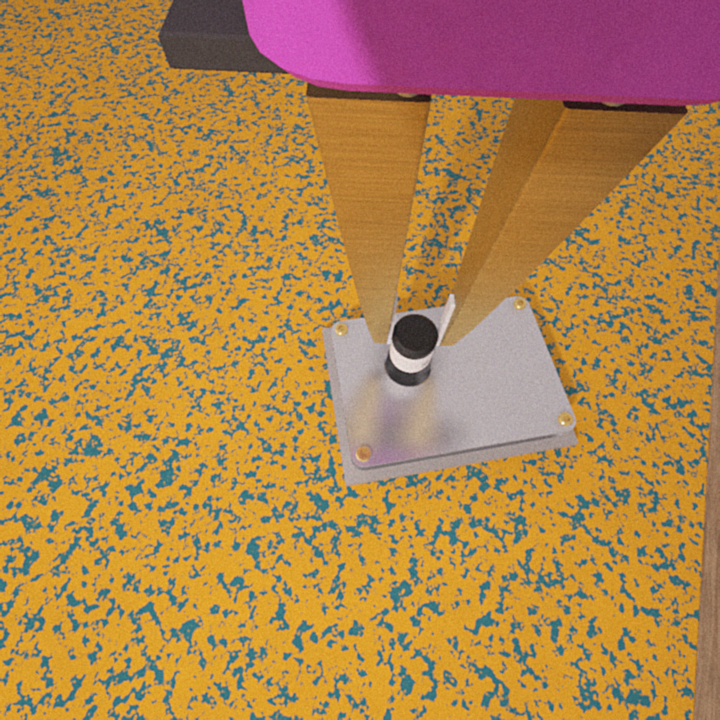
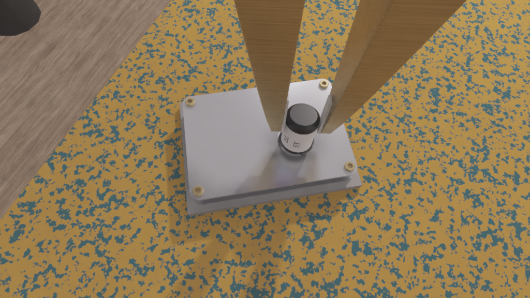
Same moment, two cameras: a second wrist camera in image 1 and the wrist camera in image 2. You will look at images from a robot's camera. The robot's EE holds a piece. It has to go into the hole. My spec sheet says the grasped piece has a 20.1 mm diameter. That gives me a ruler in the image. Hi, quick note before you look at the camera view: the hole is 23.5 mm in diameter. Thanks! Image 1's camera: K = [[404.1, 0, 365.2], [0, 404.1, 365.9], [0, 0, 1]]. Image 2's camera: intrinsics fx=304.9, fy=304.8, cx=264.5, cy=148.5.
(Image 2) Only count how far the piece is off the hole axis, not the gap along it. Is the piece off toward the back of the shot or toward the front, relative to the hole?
Toward the front
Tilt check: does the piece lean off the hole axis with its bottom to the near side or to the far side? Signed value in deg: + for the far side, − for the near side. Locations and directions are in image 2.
-8.1
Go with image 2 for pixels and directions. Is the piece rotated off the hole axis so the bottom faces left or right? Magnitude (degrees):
0.6° left
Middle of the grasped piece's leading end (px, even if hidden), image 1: [409, 355]
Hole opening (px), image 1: [408, 364]
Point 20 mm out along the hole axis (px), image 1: [413, 345]
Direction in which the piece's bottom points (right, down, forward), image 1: [0.02, 0.29, 0.96]
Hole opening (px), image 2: [295, 140]
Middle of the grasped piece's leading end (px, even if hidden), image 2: [295, 142]
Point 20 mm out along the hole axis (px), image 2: [299, 125]
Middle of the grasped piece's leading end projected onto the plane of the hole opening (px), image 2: [295, 144]
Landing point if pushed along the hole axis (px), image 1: [409, 357]
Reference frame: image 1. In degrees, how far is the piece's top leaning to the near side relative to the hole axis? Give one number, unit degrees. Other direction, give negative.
+8.1
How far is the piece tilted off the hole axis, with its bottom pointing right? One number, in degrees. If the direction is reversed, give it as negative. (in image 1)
+0.4
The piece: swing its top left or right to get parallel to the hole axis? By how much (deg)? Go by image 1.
0.4° right
